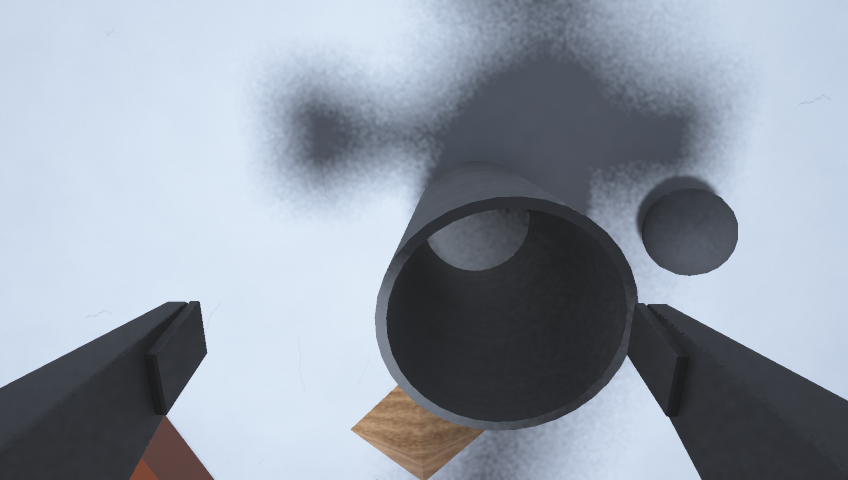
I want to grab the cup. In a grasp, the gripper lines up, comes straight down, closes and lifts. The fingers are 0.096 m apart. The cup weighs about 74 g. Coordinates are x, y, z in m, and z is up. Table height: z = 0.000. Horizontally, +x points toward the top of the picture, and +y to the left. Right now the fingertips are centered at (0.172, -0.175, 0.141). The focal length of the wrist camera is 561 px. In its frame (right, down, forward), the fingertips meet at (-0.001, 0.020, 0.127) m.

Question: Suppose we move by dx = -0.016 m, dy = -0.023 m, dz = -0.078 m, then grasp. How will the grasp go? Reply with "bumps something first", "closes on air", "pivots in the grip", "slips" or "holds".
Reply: holds
